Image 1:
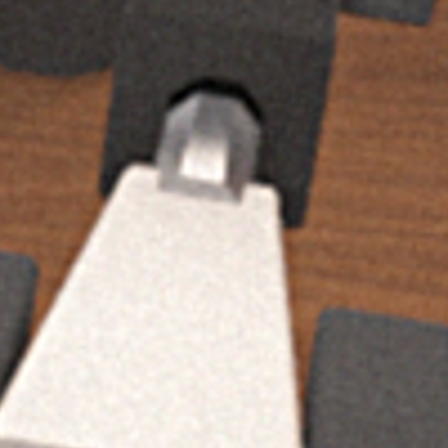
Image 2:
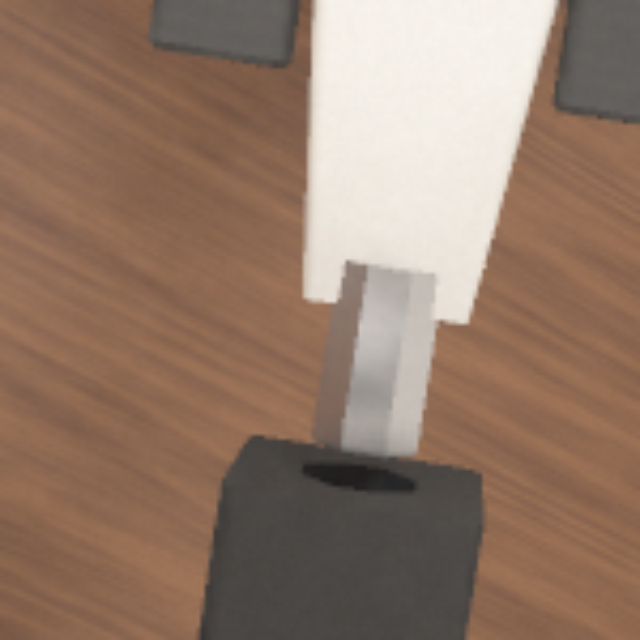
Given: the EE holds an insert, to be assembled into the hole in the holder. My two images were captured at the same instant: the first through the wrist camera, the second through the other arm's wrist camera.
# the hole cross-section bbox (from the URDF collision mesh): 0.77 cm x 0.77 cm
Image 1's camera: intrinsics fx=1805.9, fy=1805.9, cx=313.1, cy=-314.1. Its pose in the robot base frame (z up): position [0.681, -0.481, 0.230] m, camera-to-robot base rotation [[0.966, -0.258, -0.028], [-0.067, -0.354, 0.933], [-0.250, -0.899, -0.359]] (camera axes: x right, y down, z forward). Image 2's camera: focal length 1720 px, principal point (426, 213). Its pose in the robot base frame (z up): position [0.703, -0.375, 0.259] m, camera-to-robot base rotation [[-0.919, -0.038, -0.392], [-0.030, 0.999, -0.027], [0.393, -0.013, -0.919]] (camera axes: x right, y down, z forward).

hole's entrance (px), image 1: (214, 122)
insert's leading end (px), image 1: (211, 136)
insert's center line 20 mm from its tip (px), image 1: (182, 283)
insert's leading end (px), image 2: (364, 444)
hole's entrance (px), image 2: (359, 477)
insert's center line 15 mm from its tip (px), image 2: (398, 225)
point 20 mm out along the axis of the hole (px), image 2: (404, 185)
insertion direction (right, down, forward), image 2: [-0.15, 0.99, 0.06]
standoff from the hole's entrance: 2.3 mm
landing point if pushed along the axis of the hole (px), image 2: (359, 477)
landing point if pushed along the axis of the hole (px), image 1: (214, 122)
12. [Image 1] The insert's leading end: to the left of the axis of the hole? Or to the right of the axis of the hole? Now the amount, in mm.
0.0 mm
